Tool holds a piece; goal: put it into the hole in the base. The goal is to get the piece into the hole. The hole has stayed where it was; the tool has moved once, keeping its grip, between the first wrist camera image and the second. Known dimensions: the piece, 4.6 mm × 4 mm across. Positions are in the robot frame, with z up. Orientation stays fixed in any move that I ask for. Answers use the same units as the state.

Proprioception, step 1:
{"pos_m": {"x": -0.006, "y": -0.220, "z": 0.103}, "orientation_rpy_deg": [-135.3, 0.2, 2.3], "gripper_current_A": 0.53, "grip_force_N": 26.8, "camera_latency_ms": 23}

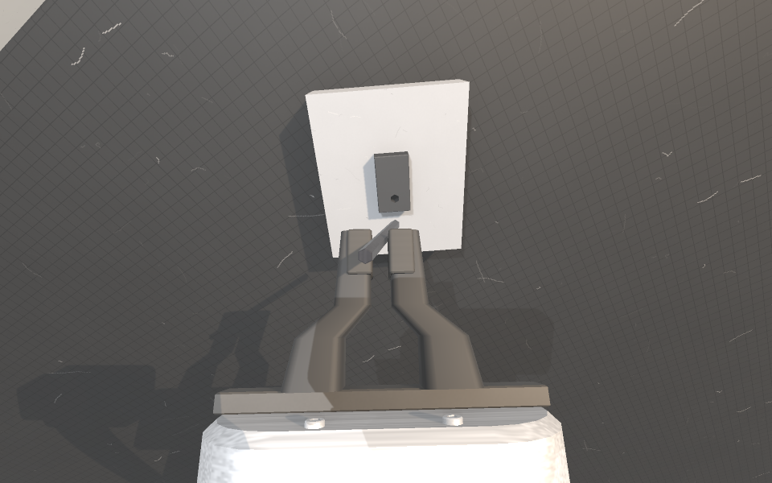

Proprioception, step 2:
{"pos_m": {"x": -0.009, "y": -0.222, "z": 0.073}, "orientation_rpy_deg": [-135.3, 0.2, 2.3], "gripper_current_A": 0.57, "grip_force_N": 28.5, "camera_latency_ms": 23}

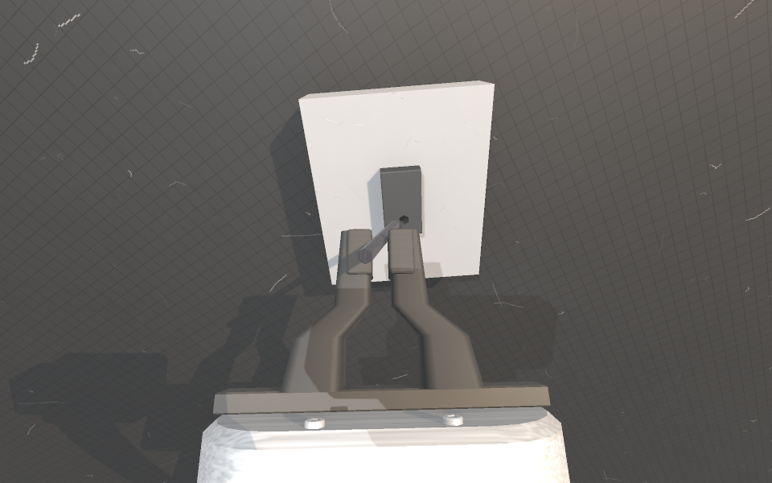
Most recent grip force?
28.5 N
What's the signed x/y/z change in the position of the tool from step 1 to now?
{"x": -0.003, "y": -0.002, "z": -0.030}
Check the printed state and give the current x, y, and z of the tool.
{"x": -0.009, "y": -0.222, "z": 0.073}
